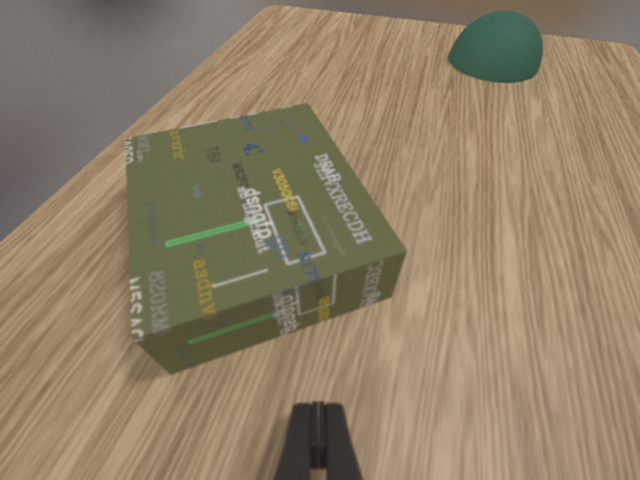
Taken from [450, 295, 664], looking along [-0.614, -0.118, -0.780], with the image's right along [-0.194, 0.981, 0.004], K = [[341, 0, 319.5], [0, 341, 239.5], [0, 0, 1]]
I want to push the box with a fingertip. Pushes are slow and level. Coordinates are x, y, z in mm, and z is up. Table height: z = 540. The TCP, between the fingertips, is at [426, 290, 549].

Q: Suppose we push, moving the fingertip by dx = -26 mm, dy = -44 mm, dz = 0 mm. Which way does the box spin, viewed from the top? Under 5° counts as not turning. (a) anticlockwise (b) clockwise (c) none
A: b

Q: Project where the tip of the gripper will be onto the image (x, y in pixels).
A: [216, 309]
